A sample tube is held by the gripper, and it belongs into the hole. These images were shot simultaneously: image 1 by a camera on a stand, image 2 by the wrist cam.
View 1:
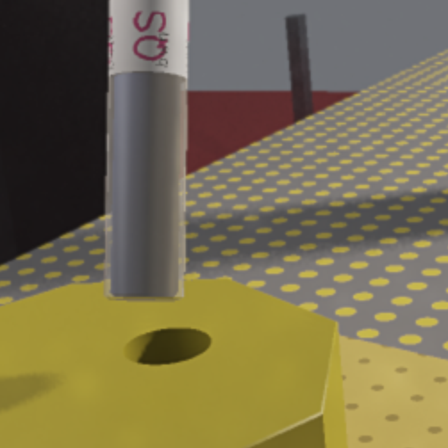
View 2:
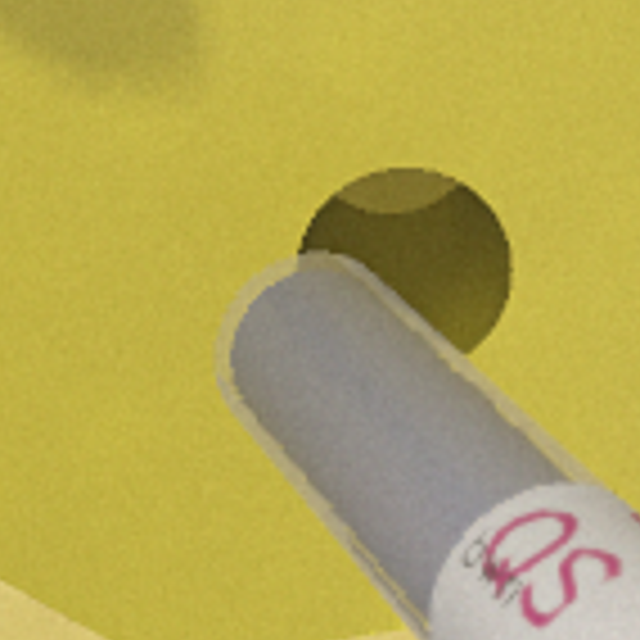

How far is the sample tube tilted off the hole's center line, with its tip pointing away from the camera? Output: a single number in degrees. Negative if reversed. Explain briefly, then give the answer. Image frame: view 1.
If it were straight, the sample tube would be seen about 69° from end-on
It's seen about 88° from end-on
Its back end leans 88 - 69 = 19° farther from the camera, so its tip points closer to the camera
Final answer: -19
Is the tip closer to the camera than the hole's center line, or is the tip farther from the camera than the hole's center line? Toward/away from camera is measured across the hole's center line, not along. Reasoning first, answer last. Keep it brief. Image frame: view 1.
View 1: tip at [143, 300], hole at [167, 345]
View 2: tip at [303, 345], hole at [403, 274]
Let g be the gap along the axis, d the offset away from view 1's camera, and s the offset to the right in view 1
s ≈ -4.6 mm
In view 1 it looks 12.2 mm out along the axis: 0.92 g + 0.4 d = 12.2
In view 2 it looks -10.9 mm across the axis (right is positive): 0.93 d + 0.37 s = -10.9
Solving: g = 17.6 mm, d = -9.9 mm
Final answer: closer
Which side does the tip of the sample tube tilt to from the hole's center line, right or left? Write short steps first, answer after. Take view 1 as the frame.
Tip at [143, 300]
50 mm back along its center line: [147, 106]
If it were straight, that would be at [118, 108]
The difference has a component of 28.8 px right
At about 4.01 px/mm, that's 28.8 / 4.01 = 7.2 mm
Its back end leans asin(7.2 / 50) = 8° that way, so its tip points left
Final answer: left
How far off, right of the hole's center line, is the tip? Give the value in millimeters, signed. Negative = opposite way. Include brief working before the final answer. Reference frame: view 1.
Tip at [143, 300], hole at [167, 345]
Gap along the axis ≈ 17.6 mm
Pushed straight in, it lands at [152, 363]
Its miss has a component of 17.4 px left
Scale that way ≈ 3.81 px/mm
Offset = 17.4 / 3.81 = 4.6 mm
Final answer: -4.6
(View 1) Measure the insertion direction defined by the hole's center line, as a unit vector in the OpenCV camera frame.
[0.10, 0.96, 0.25]
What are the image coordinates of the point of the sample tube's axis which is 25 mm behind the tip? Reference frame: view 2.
[395, 441]
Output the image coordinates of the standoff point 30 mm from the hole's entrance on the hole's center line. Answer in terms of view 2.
[413, 391]
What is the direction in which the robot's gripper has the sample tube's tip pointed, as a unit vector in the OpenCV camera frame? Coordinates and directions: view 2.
[-0.35, -0.52, 0.78]
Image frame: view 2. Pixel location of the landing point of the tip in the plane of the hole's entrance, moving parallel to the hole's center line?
[304, 279]
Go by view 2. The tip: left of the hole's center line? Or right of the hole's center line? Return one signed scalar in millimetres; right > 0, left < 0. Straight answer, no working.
-10.9
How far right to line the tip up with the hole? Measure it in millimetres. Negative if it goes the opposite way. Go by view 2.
10.9
